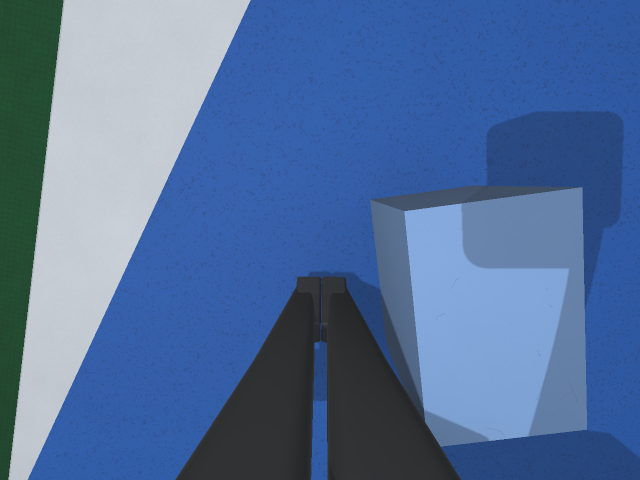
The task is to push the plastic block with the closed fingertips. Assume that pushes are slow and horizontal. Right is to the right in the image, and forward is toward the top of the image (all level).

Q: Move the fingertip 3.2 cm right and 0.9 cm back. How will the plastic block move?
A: It slides, and turns counterclockwise by about 35° (seen from above).

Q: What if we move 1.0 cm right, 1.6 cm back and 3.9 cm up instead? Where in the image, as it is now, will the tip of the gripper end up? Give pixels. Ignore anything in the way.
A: (357, 379)

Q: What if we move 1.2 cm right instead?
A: (352, 285)
